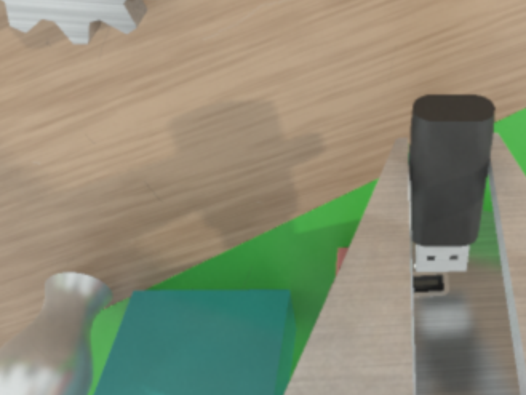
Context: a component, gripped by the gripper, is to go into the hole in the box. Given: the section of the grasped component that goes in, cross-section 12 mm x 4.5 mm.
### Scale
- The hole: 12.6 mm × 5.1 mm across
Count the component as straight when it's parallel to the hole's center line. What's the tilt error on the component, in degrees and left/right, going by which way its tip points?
4° left

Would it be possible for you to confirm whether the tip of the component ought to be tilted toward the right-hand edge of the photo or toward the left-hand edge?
It ought to be tilted toward the right-hand edge.

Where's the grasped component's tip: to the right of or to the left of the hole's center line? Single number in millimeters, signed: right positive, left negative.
5.6

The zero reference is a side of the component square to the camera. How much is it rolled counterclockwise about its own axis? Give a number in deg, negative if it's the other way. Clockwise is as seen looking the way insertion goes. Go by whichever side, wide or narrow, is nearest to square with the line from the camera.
7

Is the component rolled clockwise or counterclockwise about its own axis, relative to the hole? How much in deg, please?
0°

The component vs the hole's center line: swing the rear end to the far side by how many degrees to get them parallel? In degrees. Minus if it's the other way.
1

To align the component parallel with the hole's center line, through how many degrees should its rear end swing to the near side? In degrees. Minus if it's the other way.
-1

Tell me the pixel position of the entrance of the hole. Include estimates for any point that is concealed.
(418, 284)

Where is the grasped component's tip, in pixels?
(440, 264)

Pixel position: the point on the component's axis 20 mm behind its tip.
(445, 210)

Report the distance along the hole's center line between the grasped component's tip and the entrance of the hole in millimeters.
7.8 mm

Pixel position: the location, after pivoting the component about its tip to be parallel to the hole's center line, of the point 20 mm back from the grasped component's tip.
(438, 209)

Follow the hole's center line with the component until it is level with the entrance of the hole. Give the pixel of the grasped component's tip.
(441, 283)
